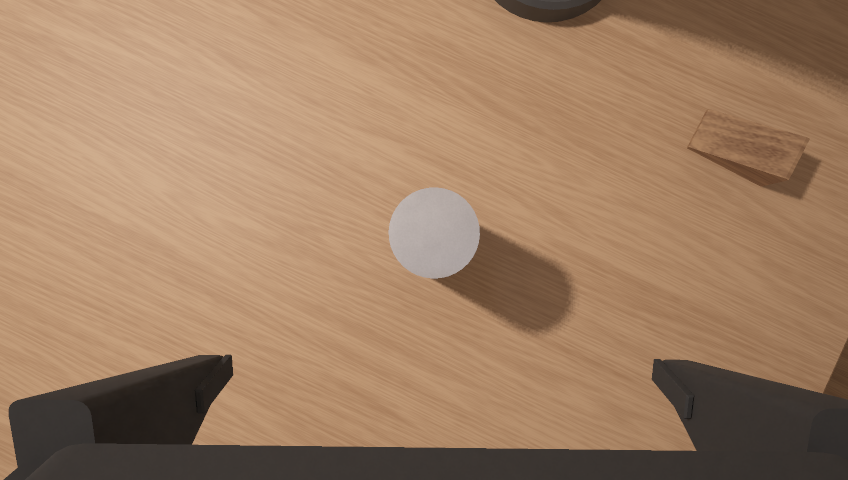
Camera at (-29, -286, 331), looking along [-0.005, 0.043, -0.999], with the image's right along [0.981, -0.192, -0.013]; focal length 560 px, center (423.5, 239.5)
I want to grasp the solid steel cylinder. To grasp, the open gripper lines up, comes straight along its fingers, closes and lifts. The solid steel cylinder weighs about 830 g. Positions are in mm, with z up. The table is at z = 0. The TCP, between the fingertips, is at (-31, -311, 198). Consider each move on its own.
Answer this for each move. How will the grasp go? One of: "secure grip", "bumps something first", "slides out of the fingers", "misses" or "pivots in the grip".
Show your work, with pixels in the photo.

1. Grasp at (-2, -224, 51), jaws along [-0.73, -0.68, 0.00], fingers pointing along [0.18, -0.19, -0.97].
Open fingertips: (402, 212) and (517, 54)
Their height above the table: 51 mm
Way in: a finger hits the solid steel cylinder at (395, 210).
Answer: bumps something first

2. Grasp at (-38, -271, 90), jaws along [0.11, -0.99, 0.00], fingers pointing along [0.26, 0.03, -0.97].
Open fingertips: (369, 125) and (438, 343)
Their height above the table: 90 mm
Way in: clear.
Between the pads: nothing. They close 5 mm short of it.
Answer: misses

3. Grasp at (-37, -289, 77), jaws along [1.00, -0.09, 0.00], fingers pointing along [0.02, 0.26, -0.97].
Open fingertips: (307, 283) and (524, 260)
Their height above the table: 77 mm
Way in: clear.
The fingers overlap it by 7 mm from their tips.
They meet a corner or a slope.
That's too steep for friction to hold.
Answer: slides out of the fingers

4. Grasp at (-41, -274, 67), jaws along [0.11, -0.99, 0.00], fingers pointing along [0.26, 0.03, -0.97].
Open fingertips: (369, 145) and (432, 344)
Their height above the table: 67 mm
Way in: clear.
The fingers overlap it by 17 mm from their tips.
They meet a corner or a slope.
That's too steep for friction to hold.
Answer: slides out of the fingers

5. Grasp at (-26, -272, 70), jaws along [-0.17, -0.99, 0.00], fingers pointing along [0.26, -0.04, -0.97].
Open fingertips: (429, 128) and (434, 339)
Their height above the table: 70 mm
Way in: clear.
The fingers overlap it by 15 mm from their tips.
Width at the pads: 39 mm
Once gripped, the pads press on it head-on.
Weight: about 830 g
Center of mass: (433, 237)
The pads can hold that.
Answer: secure grip

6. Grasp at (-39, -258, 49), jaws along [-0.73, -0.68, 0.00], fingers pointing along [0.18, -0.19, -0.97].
Open fingertips: (342, 291) and (457, 134)
Their height above the table: 49 mm
Way in: clear.
The fingers overlap it by 7 mm from their tips.
They meet a corner or a slope.
That's too steep for friction to hold.
Answer: slides out of the fingers
